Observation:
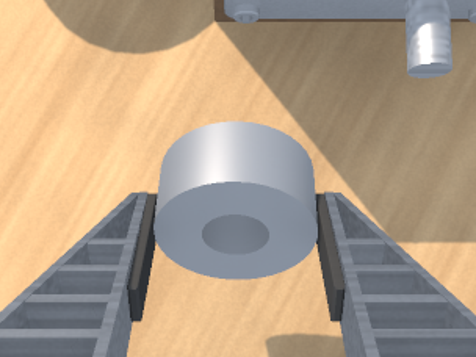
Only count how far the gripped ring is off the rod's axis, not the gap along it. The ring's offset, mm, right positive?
-38 mm

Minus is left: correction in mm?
38 mm

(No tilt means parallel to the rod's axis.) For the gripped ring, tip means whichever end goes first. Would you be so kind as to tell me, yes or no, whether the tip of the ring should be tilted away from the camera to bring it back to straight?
No

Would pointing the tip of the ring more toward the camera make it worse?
No

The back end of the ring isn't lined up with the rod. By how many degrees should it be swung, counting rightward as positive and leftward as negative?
-3°

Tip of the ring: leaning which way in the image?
Left

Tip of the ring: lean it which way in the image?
Right
